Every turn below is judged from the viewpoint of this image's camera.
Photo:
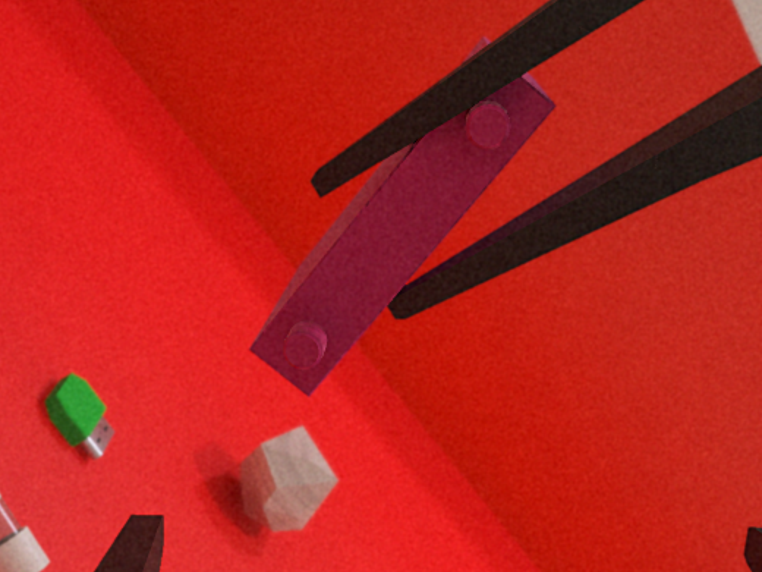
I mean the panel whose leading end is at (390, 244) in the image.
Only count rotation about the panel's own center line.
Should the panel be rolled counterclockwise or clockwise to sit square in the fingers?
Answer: Clockwise

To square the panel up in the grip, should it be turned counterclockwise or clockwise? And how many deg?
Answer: Clockwise, 19.5 degrees
